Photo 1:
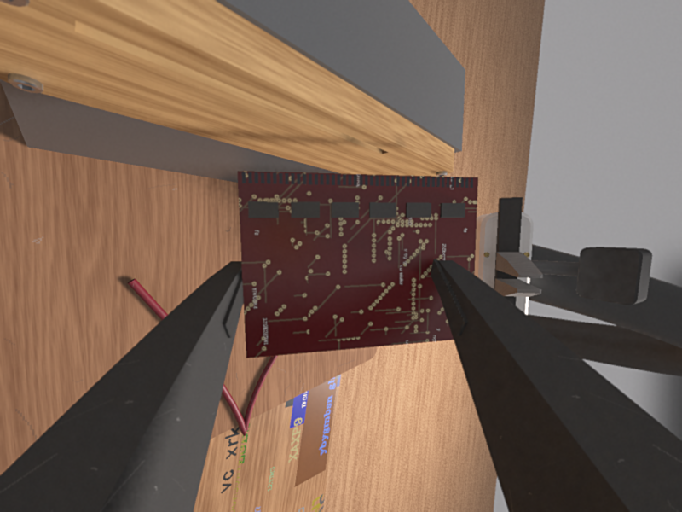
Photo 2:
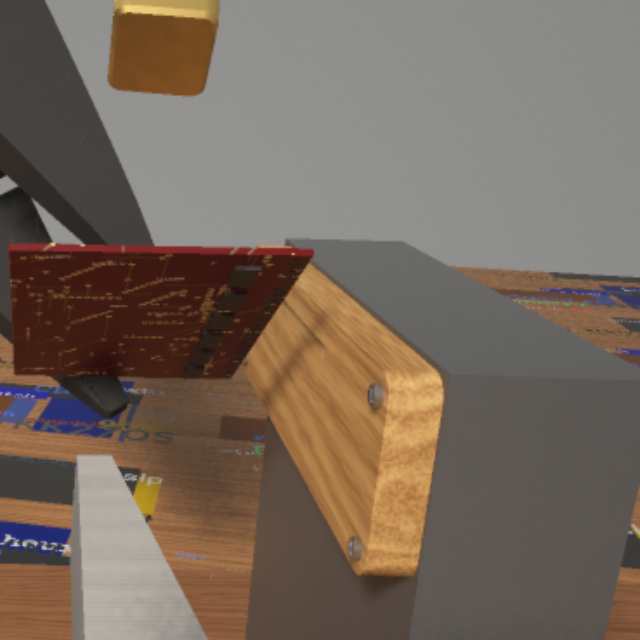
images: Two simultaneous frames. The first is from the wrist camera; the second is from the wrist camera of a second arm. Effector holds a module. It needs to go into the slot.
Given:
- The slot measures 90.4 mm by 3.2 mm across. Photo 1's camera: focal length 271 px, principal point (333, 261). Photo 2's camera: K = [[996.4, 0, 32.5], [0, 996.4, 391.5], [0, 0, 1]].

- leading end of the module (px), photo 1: (366, 174)
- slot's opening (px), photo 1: (293, 115)
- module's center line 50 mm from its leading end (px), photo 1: (366, 310)
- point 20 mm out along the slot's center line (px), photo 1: (293, 187)
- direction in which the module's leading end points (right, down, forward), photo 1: [-0.01, -0.99, -0.10]
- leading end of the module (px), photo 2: (265, 324)
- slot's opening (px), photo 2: (286, 309)
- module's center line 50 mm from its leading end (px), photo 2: (68, 321)
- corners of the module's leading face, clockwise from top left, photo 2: (311, 252), (311, 259), (232, 377), (232, 371)
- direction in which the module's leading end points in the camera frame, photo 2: [1.00, 0.02, 0.00]
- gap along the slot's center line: 11.5 mm
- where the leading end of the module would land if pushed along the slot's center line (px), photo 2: (311, 326)
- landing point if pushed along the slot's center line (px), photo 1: (367, 141)

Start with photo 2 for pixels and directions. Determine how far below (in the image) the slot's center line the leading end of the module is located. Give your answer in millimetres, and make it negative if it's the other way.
+4.3

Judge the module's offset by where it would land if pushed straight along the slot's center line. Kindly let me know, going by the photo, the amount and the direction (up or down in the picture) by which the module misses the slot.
Down, 4.3 mm

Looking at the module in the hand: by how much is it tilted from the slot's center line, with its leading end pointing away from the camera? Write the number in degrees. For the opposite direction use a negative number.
+2

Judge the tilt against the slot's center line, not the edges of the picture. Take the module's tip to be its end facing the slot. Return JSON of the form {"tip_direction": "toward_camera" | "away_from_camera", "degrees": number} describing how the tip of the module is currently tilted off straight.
{"tip_direction": "away_from_camera", "degrees": 2}

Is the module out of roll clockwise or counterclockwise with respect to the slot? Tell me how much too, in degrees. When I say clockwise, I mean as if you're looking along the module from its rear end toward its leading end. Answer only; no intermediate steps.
counterclockwise, 34°

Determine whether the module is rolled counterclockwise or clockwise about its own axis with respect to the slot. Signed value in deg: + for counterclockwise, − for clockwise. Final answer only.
+34

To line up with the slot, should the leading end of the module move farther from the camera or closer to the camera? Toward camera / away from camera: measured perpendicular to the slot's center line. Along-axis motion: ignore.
farther

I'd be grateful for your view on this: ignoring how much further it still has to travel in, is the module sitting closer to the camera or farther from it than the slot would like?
closer

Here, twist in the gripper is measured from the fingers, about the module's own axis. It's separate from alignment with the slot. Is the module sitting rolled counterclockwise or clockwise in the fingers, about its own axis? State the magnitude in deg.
clockwise, 9°

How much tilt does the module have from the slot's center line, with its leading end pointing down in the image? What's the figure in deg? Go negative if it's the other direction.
-1
